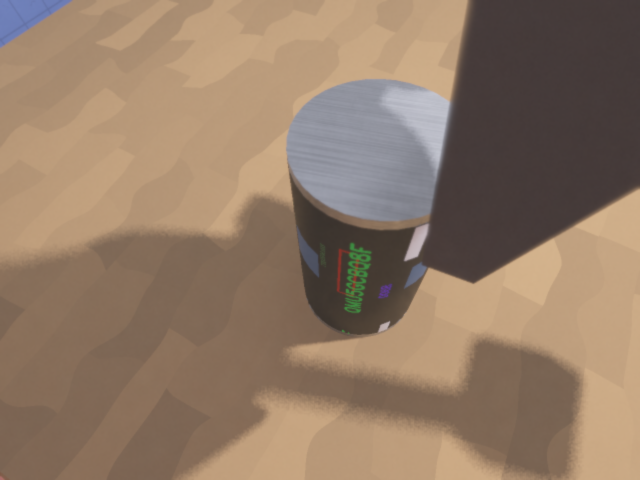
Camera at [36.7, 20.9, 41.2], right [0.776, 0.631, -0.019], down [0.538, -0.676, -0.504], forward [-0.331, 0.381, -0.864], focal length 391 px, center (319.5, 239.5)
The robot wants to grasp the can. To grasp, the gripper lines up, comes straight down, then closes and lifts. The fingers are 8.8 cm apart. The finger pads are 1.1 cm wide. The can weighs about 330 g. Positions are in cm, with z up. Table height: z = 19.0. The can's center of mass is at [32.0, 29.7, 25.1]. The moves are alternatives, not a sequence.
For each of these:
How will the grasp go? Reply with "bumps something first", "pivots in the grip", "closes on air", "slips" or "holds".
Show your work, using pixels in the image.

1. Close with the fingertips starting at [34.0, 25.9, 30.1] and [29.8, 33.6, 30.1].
Open fingertips: [359, 266] and [388, 84]
Their height above the table: 11.1 cm
Way in: clear.
The fingers overlap it by 1.1 cm from their tips.
Width at the pads: 6.5 cm
Once gripped, the pads press on it head-on.
Weight: about 330 g
Center of mass: [366, 232], 0.1 cm horizontally from the middle of where it's gripped
The pads can hold that.
Answer: holds

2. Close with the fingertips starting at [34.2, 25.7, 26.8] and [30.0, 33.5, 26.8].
Open fingertips: [354, 309] and [380, 143]
Their height above the table: 7.8 cm
Way in: clear.
The fingers overlap it by 4.4 cm from their tips.
Width at the pads: 6.5 cm
Once gripped, the pads press on it head-on.
Weight: about 330 g
Center of mass: [366, 232], 0.0 cm horizontally from the middle of where it's gripped
The pads can hold that.
Answer: holds

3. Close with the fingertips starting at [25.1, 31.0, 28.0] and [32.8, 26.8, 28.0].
Open fingertips: [271, 108] and [345, 255]
Their height above the table: 9.0 cm
Way in: a finger hits the can at [340, 212].
Answer: bumps something first
